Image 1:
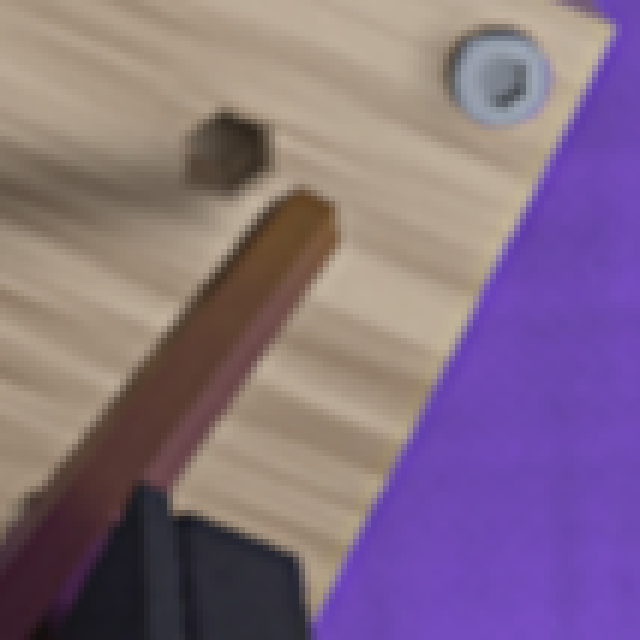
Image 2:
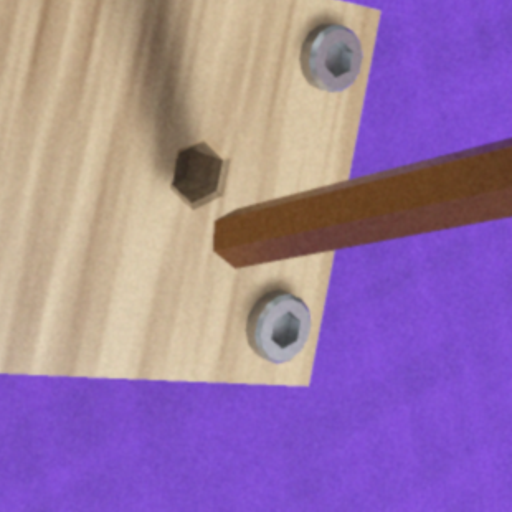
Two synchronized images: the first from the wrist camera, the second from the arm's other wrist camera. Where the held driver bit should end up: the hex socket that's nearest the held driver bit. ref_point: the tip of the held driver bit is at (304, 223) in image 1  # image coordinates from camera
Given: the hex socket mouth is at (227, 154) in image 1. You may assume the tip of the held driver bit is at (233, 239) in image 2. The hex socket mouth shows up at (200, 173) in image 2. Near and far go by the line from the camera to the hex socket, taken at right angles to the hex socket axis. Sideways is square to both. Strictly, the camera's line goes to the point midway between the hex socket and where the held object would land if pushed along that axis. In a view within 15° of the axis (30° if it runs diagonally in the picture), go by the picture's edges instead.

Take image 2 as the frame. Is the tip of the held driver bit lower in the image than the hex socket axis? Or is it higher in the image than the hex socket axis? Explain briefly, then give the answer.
Tip at (233, 239), hex socket at (200, 173)
Gap along the axis ≈ 7.1 mm
Pushed straight in, it lands at (189, 220)
Its miss has a component of 47.9 px toward the bottom of the picture
Scale that way ≈ 11.52 px/mm
Offset = 47.9 / 11.52 = 4.2 mm
Answer: lower
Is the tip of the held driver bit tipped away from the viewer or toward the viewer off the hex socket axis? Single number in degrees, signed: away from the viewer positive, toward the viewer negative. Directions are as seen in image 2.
9
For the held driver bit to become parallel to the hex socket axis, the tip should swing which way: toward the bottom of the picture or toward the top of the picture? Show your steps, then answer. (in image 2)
Tip at (233, 239)
30 mm back along its center line: (470, 186)
If it were straight, that would be at (491, 348)
The difference has a component of 143.1 px toward the top of the picture
At about 15.73 px/mm, that's 143.1 / 15.73 = 9.1 mm
Its tail end leans asin(9.1 / 30) = 18° that way, so its tip points toward the bottom of the picture
Answer: up
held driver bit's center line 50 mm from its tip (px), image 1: (65, 547)
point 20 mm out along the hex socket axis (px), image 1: (267, 274)
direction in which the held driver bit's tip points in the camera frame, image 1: [0.27, -0.12, 0.96]
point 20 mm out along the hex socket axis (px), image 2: (340, 223)
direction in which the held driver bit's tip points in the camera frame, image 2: [-0.50, 0.31, 0.81]
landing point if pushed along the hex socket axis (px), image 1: (288, 183)
